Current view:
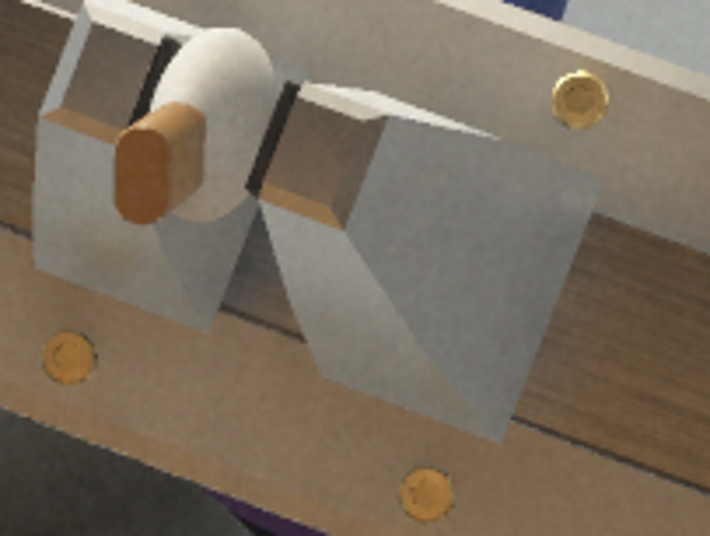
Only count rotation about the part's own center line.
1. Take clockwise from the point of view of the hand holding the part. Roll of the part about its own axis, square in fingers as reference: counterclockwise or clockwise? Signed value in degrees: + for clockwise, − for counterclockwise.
17

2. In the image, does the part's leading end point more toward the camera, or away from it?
Toward

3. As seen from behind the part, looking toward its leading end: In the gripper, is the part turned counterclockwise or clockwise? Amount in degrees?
Clockwise, 17°
